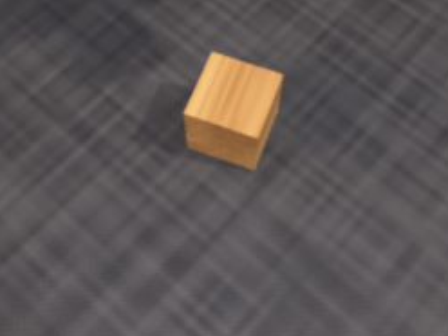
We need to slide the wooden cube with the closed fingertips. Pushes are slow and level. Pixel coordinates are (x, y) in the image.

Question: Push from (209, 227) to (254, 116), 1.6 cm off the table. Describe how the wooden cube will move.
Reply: It slides, and turns counterclockwise by about 60° (seen from above).
